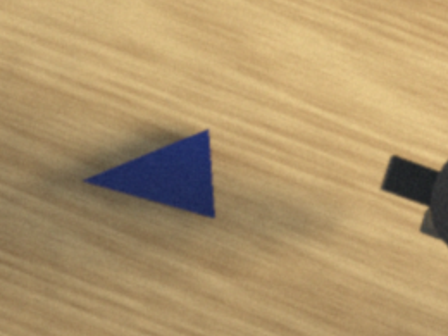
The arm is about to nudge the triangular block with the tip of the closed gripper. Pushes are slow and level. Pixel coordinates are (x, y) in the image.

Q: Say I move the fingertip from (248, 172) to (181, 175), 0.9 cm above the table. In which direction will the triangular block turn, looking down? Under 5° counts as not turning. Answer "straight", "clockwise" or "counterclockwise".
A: straight
